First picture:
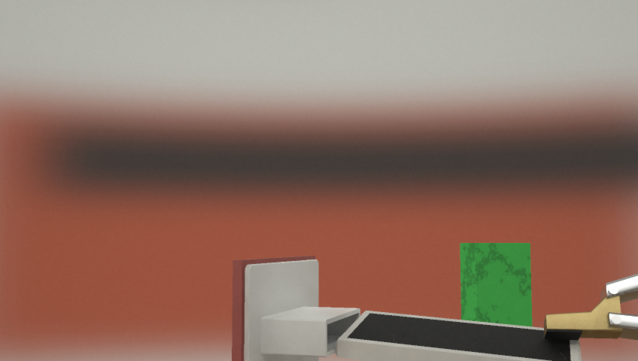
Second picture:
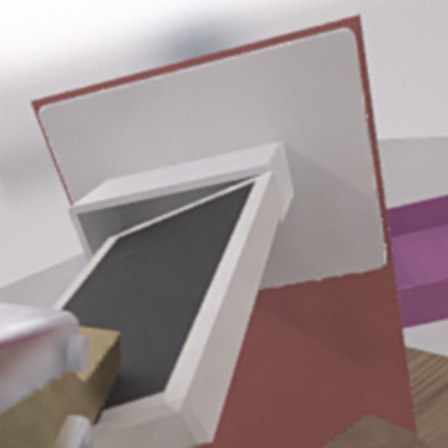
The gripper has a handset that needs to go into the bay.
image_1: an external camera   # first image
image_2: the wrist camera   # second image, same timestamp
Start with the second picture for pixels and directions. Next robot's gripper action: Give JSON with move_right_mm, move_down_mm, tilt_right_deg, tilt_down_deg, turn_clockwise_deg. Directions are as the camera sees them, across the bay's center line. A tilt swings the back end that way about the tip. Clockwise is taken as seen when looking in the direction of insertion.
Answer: {"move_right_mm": -7.2, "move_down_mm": 0.2, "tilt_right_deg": -1, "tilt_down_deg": -4, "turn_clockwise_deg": 10}
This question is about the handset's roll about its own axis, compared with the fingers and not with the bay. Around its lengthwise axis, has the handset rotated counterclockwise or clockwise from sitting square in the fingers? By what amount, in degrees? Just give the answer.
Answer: Counterclockwise, 30°
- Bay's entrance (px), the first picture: [344, 330]
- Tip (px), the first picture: [350, 332]
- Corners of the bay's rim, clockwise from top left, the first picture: [327, 324], [359, 312], [359, 336], [327, 352]
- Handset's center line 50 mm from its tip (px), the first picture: [441, 341]
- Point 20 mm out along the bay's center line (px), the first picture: [380, 332]
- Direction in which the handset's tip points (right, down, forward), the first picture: [-0.95, -0.04, 0.31]
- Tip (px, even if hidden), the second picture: [195, 218]
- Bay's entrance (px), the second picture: [173, 216]
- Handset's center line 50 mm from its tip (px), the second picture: [153, 288]
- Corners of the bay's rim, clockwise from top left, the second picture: [76, 214], [262, 173], [273, 220], [92, 255]
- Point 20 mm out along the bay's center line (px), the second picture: [155, 236]
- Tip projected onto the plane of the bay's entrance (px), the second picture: [195, 217]
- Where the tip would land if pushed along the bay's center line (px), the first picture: [348, 331]
